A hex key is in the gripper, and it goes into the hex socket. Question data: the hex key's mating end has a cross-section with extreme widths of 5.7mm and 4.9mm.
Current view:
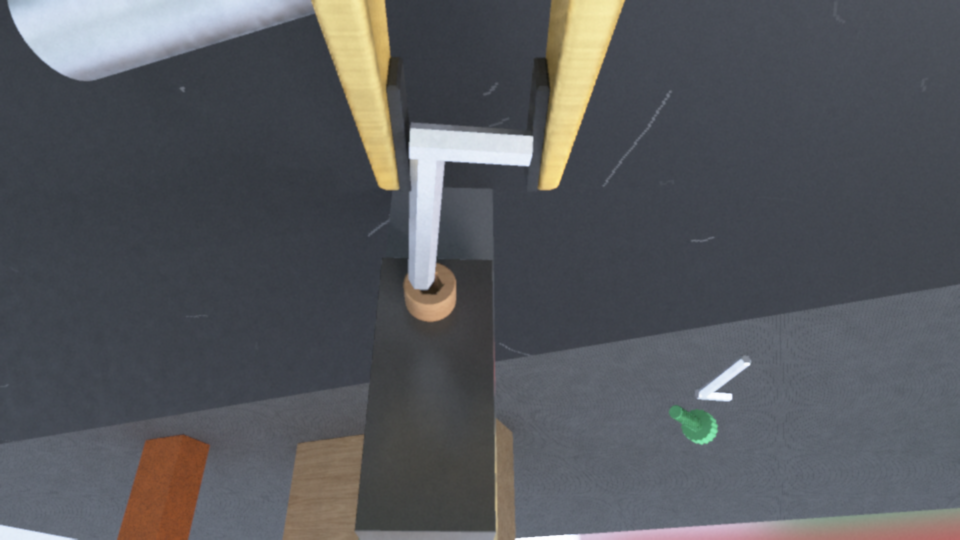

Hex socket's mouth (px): (429, 283)
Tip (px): (421, 280)
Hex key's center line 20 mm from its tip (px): (423, 232)
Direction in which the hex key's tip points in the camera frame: [-0.10, 0.48, 0.87]
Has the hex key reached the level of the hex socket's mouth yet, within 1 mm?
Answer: No
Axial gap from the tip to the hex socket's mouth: 12 mm
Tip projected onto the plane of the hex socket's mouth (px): (423, 306)
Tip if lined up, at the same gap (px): (428, 256)
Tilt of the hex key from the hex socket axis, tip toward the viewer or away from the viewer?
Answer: Away
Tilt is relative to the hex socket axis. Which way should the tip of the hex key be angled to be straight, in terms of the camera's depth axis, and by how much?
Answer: Toward the camera, 4°
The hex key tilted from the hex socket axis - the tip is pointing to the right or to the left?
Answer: Left
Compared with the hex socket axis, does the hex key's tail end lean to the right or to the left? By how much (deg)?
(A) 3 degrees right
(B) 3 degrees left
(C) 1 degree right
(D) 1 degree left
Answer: A
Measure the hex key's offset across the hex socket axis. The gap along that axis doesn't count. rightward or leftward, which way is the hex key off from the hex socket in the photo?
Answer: leftward
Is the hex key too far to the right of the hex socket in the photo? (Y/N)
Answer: N
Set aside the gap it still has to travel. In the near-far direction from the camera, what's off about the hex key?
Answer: It's too near the camera.
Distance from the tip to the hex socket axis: 7 mm
